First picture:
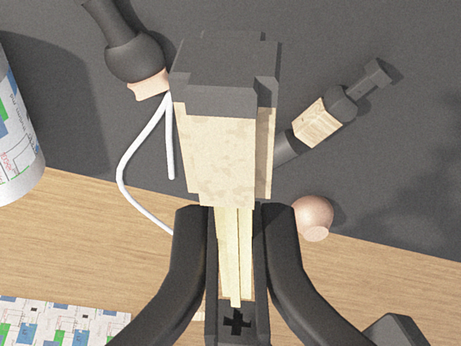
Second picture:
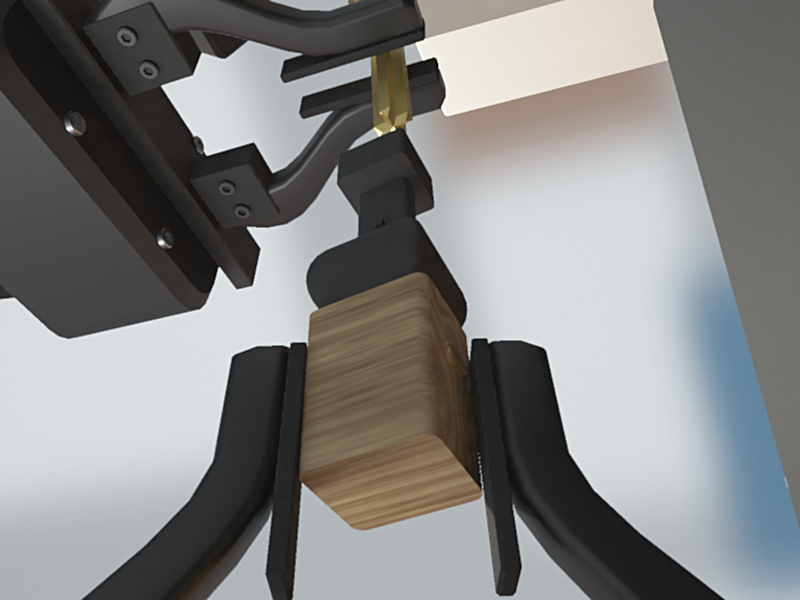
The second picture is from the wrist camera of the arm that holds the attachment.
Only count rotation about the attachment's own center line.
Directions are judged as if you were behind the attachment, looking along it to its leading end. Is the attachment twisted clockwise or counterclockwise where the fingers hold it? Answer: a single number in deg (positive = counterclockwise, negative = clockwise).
26
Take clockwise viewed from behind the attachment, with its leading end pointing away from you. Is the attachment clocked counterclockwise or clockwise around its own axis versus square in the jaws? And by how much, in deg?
counterclockwise, 26 degrees
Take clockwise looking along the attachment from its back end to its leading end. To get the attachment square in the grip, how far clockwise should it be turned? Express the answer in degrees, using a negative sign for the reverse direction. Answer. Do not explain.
26
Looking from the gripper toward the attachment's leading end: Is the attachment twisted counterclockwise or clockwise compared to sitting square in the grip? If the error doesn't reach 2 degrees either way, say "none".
counterclockwise
